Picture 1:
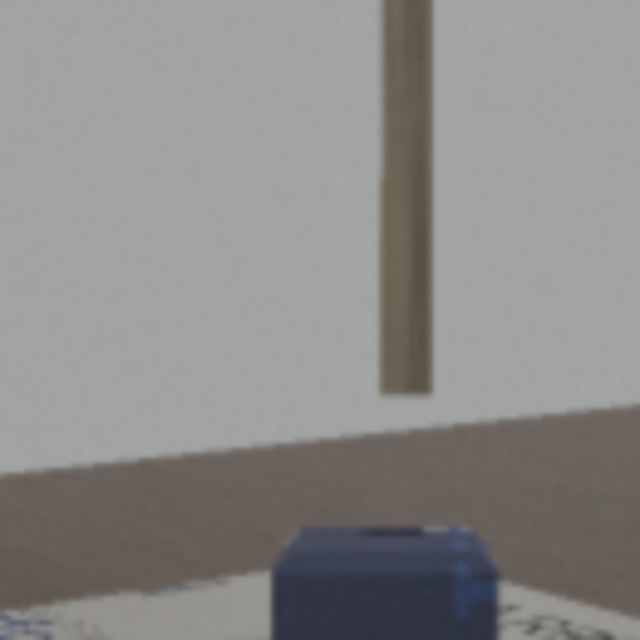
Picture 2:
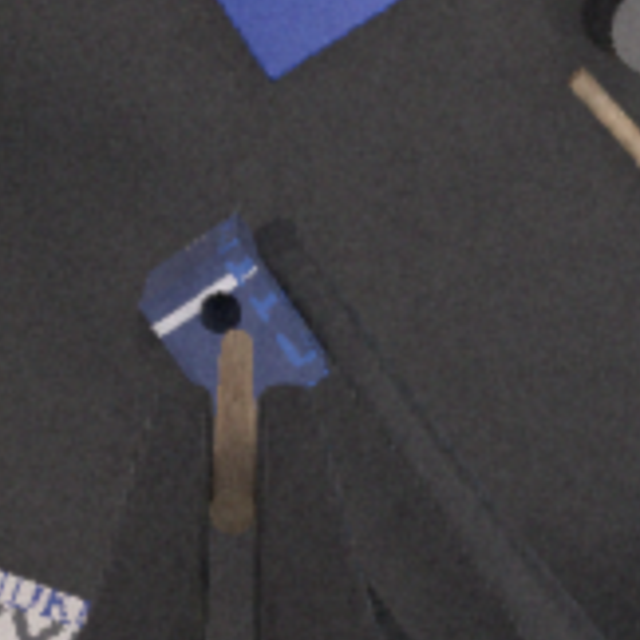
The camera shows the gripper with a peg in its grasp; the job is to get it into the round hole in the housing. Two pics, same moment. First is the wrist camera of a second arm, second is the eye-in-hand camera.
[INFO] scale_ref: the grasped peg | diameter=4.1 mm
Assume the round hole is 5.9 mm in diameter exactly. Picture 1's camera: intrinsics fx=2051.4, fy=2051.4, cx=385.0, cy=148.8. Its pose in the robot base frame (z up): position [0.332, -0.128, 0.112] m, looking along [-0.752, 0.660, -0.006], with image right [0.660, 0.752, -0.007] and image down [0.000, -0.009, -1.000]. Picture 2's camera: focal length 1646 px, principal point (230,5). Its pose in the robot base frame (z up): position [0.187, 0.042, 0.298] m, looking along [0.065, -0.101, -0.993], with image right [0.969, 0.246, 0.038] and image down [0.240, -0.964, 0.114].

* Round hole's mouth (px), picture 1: (394,532)
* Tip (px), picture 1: (405,396)
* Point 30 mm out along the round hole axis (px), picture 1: (395,153)
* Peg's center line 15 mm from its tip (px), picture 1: (406,203)
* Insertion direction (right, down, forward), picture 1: [0.00, 1.00, -0.09]
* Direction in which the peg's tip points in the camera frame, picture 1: [0.00, 1.00, -0.10]
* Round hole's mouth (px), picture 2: (220,312)
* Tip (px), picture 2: (236,345)
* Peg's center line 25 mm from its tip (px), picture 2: (235,395)
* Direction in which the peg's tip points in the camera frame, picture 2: [0.01, -0.02, 1.00]
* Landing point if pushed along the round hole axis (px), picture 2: (237,326)
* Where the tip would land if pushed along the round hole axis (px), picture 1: (405,536)
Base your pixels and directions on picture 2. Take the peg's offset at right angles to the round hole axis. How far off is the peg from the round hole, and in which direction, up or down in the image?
2 mm down
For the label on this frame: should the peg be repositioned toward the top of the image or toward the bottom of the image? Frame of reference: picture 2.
Top
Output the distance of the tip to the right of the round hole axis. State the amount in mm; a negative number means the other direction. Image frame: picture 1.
1
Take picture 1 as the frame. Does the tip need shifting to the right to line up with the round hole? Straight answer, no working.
No
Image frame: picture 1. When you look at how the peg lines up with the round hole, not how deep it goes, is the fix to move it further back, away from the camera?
Yes
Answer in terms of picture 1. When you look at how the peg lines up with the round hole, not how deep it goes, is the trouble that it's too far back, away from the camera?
No
